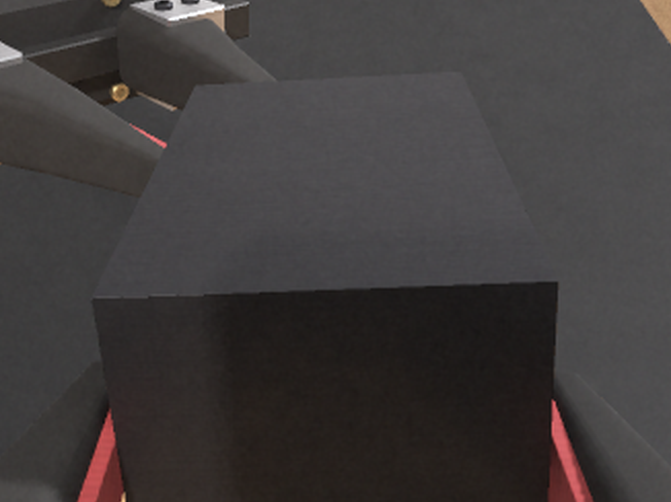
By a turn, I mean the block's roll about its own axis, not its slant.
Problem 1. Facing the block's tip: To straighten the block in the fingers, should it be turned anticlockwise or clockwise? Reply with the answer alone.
Anticlockwise
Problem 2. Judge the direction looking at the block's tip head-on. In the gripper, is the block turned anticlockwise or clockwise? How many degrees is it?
4.3 deg clockwise
